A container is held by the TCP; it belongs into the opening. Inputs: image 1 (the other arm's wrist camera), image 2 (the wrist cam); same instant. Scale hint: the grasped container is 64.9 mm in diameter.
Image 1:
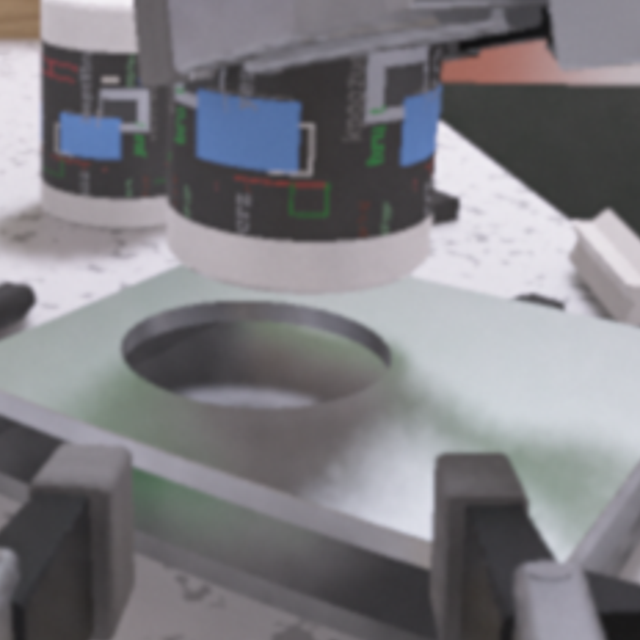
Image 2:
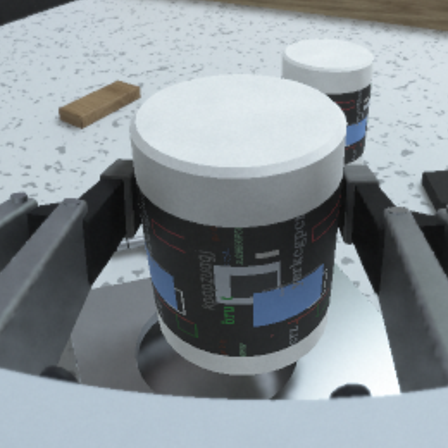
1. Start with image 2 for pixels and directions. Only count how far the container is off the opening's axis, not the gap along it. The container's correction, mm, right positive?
-11.3 mm
